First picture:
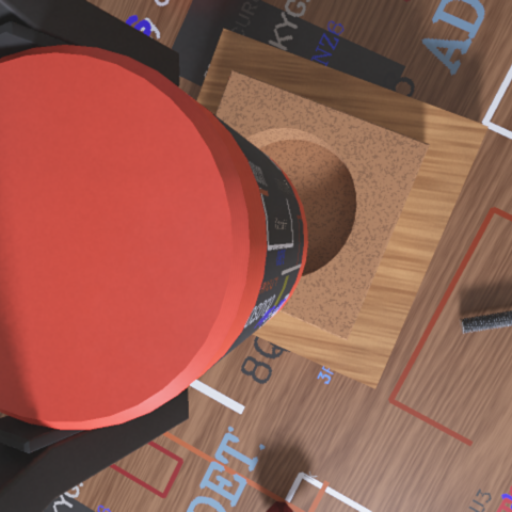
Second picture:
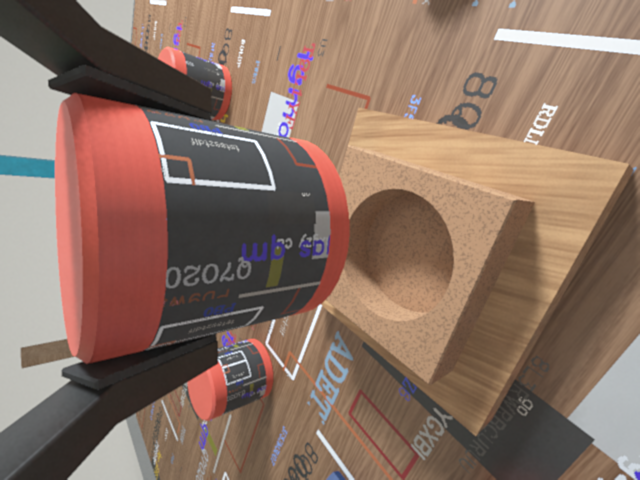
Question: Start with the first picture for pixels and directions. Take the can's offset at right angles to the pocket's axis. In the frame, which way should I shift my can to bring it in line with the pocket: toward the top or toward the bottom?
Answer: top

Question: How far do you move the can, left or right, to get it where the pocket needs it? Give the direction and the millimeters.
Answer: 6 mm right

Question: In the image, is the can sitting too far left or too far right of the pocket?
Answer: Left

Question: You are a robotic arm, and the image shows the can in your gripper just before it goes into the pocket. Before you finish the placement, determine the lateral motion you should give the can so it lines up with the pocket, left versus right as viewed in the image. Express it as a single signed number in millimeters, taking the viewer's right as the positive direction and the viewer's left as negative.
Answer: +6 mm
